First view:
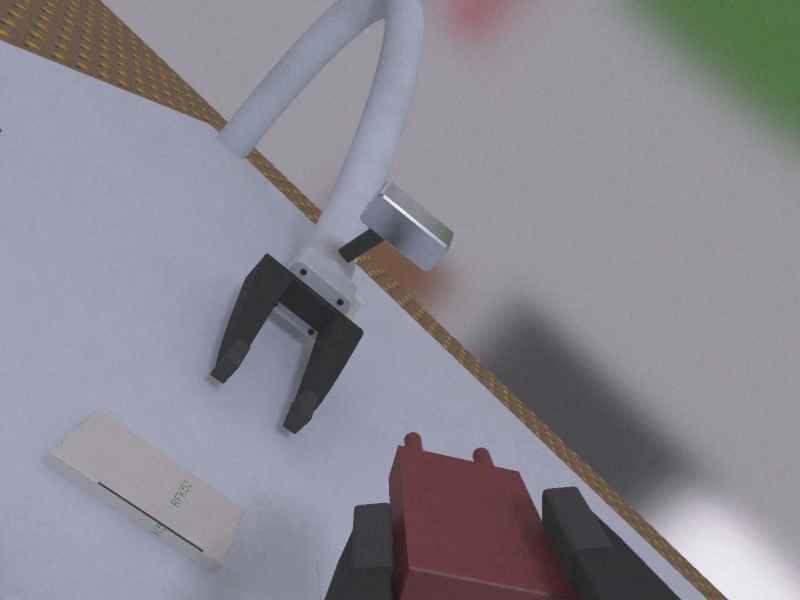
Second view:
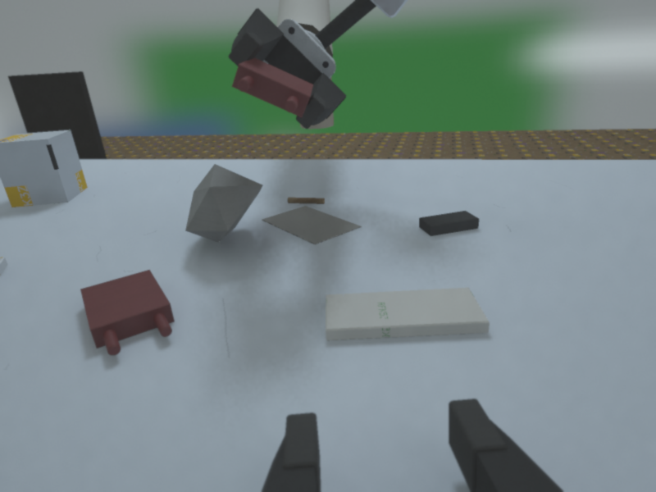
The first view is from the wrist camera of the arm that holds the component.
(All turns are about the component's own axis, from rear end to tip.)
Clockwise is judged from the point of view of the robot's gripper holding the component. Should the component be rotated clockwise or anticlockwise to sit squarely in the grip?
anticlockwise

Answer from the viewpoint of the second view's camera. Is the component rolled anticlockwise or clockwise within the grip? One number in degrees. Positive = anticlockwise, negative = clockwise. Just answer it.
19.2

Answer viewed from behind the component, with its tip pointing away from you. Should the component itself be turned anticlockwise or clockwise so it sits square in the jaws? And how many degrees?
19.2 deg anticlockwise

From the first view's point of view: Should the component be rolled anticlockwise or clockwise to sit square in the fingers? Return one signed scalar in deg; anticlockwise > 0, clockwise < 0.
19.2
